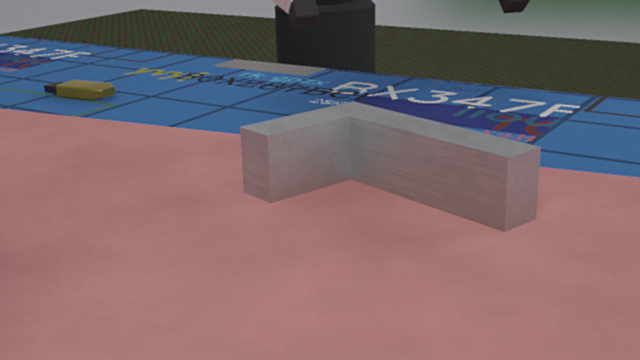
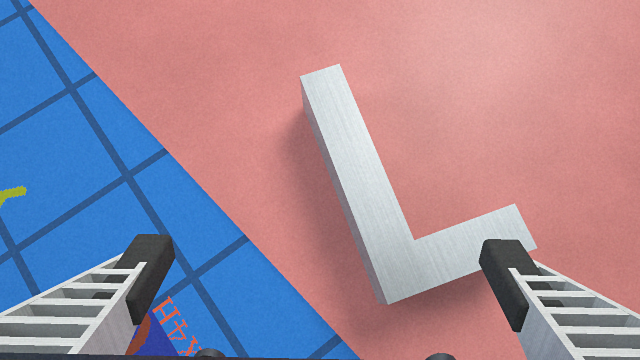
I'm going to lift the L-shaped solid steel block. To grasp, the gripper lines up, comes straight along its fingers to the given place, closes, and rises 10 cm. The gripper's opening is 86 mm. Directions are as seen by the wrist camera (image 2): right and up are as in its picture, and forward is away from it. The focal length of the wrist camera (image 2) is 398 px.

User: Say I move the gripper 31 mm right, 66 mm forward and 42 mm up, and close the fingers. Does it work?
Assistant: Yes

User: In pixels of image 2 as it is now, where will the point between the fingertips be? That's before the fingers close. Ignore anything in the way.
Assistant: (392, 129)
